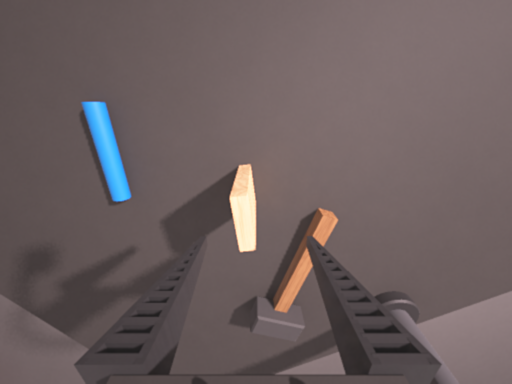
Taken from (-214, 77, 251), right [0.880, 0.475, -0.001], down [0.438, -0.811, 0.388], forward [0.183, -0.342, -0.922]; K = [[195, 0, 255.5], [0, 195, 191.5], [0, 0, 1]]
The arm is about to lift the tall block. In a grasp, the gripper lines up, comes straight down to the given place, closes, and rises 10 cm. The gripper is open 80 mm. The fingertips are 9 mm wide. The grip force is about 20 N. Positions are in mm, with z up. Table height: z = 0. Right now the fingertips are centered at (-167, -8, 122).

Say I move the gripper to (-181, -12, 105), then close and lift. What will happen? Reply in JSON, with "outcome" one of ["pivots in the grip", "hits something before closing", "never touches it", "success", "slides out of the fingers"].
{"outcome": "never touches it"}

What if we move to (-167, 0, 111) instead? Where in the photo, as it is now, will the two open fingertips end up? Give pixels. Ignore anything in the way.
(213, 226) and (308, 225)

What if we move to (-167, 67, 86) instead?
(251, 149) and (346, 149)
